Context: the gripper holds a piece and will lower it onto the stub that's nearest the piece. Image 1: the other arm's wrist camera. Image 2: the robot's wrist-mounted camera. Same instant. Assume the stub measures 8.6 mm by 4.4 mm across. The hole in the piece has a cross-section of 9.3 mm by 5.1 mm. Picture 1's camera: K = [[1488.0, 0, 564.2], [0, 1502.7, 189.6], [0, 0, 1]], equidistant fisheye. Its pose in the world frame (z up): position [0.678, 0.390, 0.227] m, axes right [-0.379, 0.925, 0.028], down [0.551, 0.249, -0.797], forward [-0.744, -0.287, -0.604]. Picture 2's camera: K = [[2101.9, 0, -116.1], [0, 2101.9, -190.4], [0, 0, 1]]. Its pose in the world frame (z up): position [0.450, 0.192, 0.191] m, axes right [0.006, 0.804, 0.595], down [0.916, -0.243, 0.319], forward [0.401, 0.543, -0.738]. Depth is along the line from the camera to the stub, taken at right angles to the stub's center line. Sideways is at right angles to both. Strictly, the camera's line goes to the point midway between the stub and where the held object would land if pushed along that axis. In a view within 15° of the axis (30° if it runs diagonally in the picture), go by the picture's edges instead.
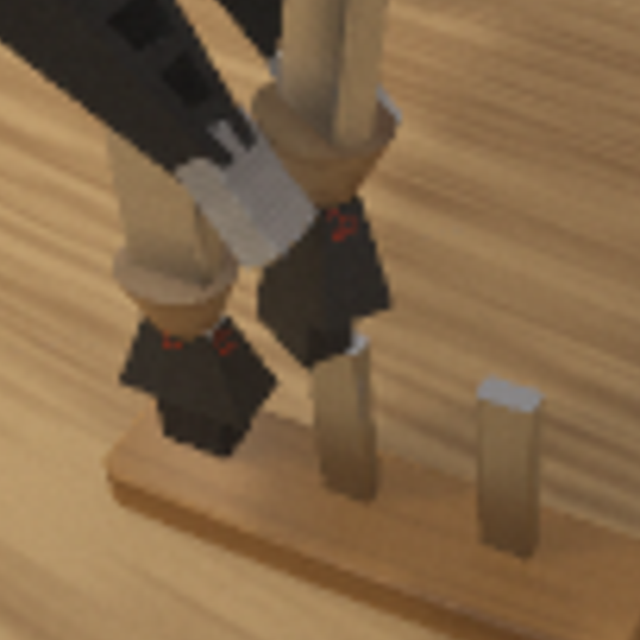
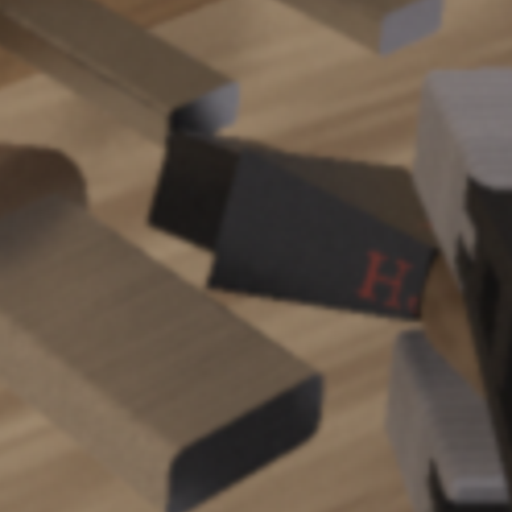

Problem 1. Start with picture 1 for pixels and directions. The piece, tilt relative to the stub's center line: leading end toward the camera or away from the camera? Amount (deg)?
Toward, 2 degrees

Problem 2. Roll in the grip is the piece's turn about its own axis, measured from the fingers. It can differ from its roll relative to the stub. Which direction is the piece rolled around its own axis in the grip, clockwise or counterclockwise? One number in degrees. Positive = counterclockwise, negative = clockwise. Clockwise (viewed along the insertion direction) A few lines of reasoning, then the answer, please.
Across its leading end, its midline runs from [279, 344] to [328, 325]
Square in the fingers, that would run from [289, 351] to [318, 318]
So it's rolled about 27° clockwise
Final answer: -27

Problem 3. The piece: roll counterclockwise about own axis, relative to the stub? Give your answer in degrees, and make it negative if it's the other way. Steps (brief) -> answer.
Across its leading end, its midline runs from [279, 344] to [328, 325]
Matched to the stub, that would run from [289, 351] to [318, 318]
So it's rolled about 27° clockwise
Final answer: -27

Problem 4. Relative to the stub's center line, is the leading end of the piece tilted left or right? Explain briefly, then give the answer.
Leading end at [304, 334]
30 mm back along its center line: [319, 152]
If it were straight, that would be at [285, 158]
The difference has a component of 35.2 px right
At about 7.82 px/mm, that's 35.2 / 7.82 = 4.5 mm
Its rear end leans asin(4.5 / 30) = 9° that way, so its leading end points left
Final answer: Left

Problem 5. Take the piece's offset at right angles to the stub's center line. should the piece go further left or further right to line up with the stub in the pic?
further right

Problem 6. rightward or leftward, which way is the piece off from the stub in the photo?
leftward

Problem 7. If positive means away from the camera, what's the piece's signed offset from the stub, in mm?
-1.7 mm

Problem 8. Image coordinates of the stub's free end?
[336, 338]

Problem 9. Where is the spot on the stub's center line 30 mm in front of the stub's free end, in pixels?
[320, 165]

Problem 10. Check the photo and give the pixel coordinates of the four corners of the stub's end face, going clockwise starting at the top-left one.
[317, 320], [370, 337], [355, 356], [302, 339]

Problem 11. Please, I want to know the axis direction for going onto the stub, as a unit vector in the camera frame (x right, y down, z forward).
[-0.03, 0.80, 0.60]

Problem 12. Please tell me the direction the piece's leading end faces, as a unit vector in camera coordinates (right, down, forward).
[-0.17, 0.82, 0.54]

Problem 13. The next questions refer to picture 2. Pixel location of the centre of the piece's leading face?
[200, 181]

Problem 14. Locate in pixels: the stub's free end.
[203, 117]

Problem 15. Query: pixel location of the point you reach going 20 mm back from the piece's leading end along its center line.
[400, 261]

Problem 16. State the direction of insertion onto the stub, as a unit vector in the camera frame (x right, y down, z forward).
[-0.60, -0.32, 0.74]

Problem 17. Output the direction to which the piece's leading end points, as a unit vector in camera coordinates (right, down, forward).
[-0.67, -0.19, 0.72]

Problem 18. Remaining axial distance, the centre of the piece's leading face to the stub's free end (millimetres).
2.8 mm

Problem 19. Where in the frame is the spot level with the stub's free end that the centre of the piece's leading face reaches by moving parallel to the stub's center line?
[177, 166]

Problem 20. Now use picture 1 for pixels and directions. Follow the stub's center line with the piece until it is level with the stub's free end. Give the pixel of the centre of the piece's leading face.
[306, 349]

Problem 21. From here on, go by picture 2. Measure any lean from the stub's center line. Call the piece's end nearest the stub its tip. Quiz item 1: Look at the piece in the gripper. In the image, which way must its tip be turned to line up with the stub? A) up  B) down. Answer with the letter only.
A
